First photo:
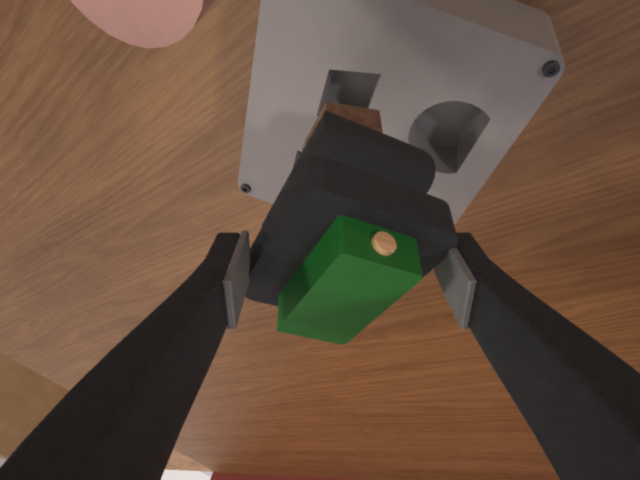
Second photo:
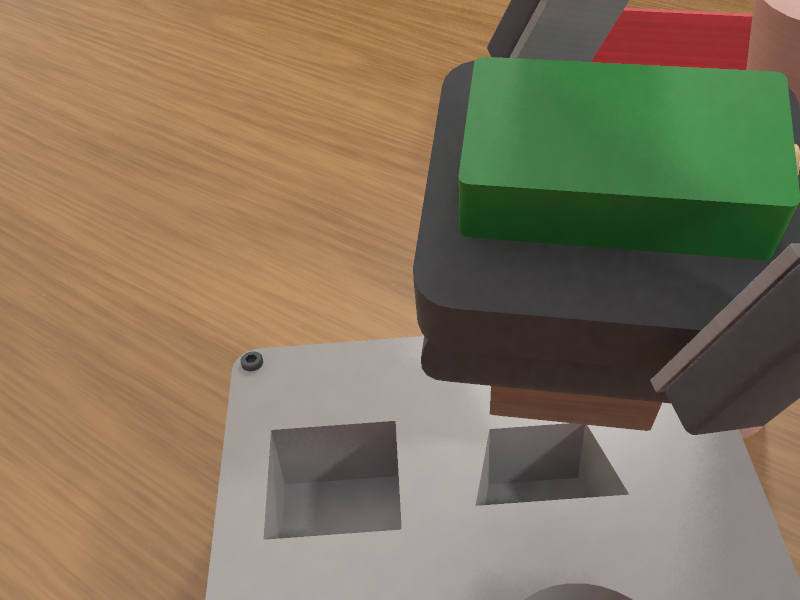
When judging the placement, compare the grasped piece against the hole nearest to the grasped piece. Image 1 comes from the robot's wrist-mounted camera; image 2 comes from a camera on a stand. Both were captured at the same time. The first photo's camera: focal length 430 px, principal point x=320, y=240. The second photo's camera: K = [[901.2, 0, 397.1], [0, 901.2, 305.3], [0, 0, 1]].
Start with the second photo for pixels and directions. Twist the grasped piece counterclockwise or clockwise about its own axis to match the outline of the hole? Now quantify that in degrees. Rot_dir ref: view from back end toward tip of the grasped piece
counterclockwise, 12°
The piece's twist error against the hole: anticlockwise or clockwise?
The twist error is clockwise.
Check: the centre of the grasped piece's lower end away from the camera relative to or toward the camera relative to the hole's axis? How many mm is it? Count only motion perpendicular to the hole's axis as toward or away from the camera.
toward, 0.5 mm
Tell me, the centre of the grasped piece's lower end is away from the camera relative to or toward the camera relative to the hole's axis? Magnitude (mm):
toward, 0.5 mm
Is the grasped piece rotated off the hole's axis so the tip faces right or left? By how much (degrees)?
left, 2°
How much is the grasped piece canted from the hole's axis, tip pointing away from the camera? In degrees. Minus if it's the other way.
14
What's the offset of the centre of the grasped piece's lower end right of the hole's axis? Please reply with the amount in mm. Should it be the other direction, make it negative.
4.1
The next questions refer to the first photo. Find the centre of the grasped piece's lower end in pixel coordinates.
x=336, y=131
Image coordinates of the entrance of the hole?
x=345, y=101
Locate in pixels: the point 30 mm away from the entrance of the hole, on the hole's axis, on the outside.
x=330, y=136
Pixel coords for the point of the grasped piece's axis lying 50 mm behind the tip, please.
x=339, y=223
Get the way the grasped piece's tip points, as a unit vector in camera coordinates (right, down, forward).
[0.00, -0.78, 0.63]
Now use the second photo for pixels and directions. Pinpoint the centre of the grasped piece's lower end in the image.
x=570, y=382
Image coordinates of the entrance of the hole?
x=544, y=461
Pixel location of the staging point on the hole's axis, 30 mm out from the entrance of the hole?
x=551, y=380
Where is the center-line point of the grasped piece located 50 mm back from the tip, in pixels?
x=598, y=253
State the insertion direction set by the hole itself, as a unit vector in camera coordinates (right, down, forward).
[0.06, 0.72, 0.69]
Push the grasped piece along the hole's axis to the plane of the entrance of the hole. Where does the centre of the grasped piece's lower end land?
x=561, y=465
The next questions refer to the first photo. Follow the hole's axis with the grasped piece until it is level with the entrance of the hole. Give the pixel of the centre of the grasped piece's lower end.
x=350, y=95
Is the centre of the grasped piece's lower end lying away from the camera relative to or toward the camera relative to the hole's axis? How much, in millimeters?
toward, 3.9 mm
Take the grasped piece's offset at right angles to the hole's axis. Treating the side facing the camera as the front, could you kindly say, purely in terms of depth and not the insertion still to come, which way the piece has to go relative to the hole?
Toward the back
